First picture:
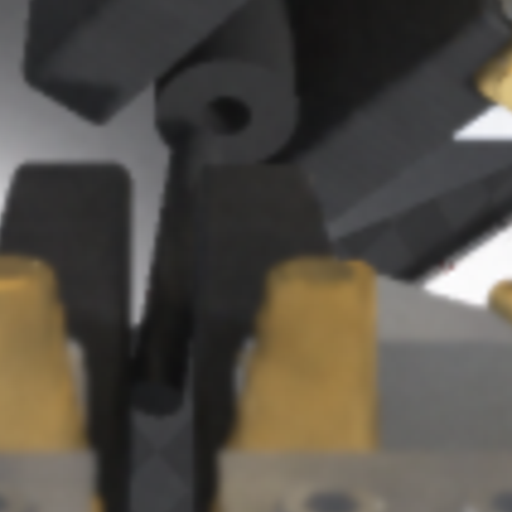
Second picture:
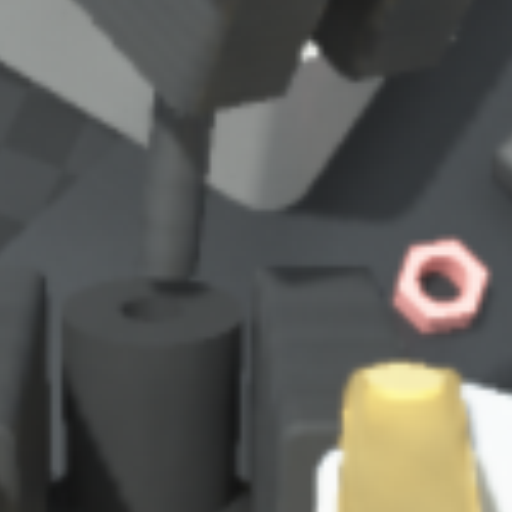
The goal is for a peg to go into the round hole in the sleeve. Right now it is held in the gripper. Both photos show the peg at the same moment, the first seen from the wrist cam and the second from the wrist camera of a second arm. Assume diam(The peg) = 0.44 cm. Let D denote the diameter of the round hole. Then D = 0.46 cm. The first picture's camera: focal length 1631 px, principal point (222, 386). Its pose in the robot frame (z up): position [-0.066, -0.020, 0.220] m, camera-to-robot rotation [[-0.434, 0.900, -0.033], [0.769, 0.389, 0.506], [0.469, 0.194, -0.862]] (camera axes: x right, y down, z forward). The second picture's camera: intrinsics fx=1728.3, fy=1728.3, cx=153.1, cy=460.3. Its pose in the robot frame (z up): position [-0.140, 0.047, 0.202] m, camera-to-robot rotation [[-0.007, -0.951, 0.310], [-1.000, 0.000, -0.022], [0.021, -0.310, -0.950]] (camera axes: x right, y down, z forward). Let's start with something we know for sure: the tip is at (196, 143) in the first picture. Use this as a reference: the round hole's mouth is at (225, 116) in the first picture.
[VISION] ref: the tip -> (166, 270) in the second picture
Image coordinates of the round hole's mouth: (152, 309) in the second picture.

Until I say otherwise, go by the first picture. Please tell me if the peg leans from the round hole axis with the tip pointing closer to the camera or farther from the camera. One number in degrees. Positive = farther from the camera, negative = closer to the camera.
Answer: 0

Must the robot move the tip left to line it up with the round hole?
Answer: No

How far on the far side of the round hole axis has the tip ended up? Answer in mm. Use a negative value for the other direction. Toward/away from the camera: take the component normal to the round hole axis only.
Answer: +1.5

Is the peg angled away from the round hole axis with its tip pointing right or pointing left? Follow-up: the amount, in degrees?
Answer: 7 degrees right
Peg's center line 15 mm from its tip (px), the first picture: (176, 265)
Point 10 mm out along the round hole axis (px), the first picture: (228, 194)
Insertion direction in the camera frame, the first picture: [-0.02, -0.78, 0.63]
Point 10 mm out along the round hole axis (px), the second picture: (154, 171)
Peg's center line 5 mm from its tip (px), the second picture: (173, 201)
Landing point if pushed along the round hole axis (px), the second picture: (166, 294)
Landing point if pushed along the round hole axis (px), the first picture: (196, 130)

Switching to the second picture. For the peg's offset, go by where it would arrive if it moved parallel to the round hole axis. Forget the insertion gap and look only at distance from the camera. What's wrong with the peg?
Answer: Too far from the camera.

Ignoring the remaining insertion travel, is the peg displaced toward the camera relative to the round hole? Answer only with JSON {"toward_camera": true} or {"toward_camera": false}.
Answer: {"toward_camera": false}
